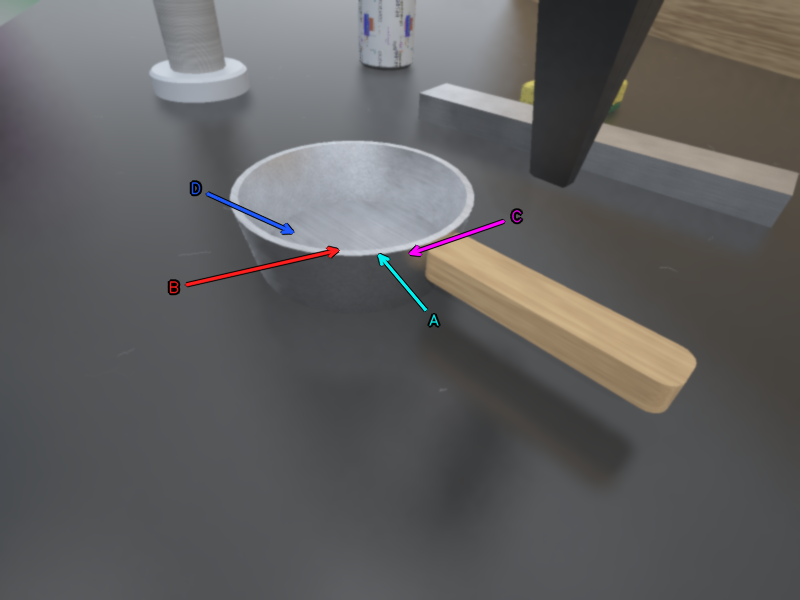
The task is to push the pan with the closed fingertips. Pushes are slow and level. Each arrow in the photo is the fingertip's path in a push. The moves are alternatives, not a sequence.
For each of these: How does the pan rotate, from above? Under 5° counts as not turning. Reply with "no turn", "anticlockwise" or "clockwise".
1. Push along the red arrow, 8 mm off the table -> no turn
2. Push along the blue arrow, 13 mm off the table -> anticlockwise
